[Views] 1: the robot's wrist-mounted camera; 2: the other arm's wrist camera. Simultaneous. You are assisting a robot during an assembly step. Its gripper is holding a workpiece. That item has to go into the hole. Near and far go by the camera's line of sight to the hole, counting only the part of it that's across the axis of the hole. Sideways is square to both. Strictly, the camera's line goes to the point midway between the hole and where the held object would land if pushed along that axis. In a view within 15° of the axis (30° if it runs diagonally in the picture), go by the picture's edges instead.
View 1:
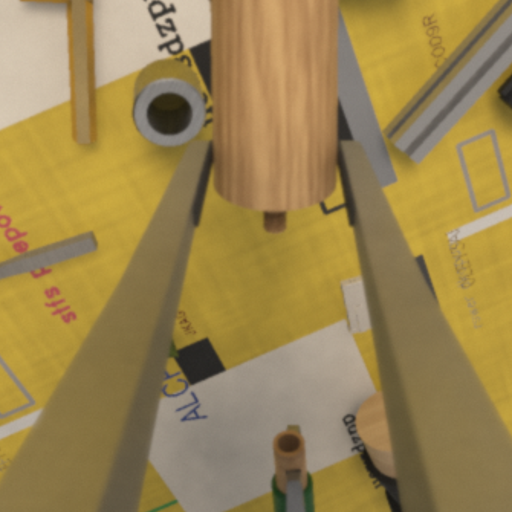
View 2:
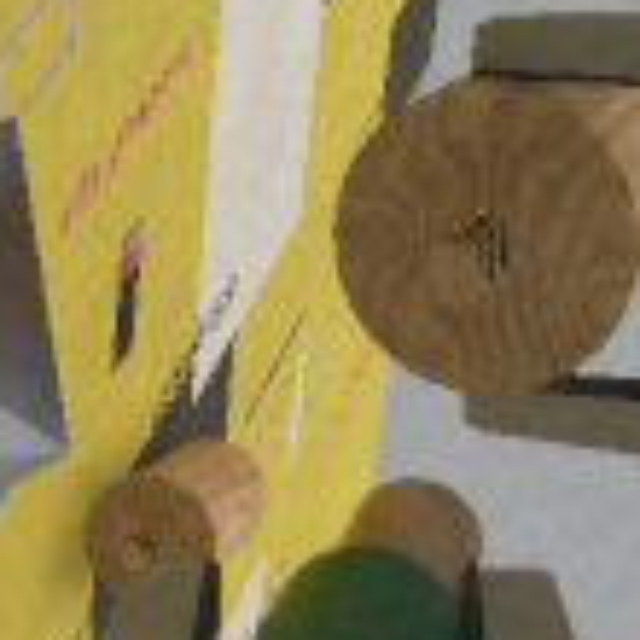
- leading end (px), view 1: [275, 227]
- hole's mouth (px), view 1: [288, 443]
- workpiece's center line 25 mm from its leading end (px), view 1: [274, 136]
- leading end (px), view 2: [454, 273]
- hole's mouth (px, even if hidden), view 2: [416, 540]
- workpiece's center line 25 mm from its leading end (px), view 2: [507, 219]
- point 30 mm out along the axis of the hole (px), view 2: [490, 392]
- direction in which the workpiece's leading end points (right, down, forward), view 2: [-0.25, 0.32, -0.92]
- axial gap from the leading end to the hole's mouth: 62.8 mm
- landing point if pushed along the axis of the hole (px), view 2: [288, 538]
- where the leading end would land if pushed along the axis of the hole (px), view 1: [290, 418]
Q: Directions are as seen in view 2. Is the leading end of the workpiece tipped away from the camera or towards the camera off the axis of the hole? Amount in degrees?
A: 2 degrees towards
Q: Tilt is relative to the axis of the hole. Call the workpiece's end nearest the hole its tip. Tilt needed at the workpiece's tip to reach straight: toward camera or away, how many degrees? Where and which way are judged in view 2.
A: Away, 2°
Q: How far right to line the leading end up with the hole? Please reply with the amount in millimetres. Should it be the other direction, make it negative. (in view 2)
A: +7.5
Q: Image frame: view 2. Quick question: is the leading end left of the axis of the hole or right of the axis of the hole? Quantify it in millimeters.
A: 7.5 mm left
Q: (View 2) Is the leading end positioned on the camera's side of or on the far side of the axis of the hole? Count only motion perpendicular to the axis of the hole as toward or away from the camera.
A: far side
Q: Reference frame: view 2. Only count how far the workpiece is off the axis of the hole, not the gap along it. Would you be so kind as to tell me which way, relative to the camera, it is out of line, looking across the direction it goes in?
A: Away from the camera
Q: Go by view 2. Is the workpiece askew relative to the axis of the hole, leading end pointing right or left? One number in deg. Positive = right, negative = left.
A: -4
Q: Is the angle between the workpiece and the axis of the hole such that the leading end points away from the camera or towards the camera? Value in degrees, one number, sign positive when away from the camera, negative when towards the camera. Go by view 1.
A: +2
